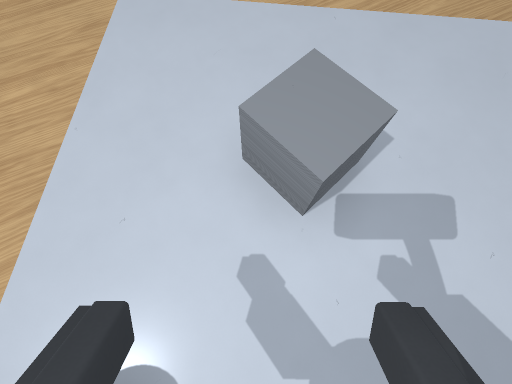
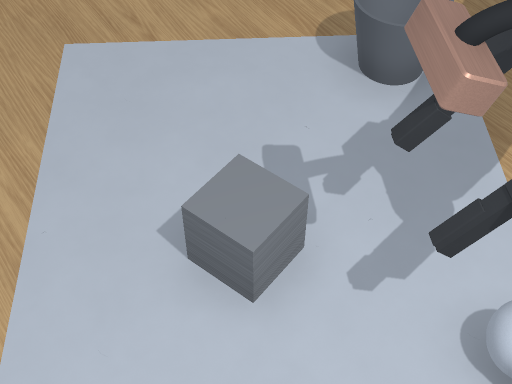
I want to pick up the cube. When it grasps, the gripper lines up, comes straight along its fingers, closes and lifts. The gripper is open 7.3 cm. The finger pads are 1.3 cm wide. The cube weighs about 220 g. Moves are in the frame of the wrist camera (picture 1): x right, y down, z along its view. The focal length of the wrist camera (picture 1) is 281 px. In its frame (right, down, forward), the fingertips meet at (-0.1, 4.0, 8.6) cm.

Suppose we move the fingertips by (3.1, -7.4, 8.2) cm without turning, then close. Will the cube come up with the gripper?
No.
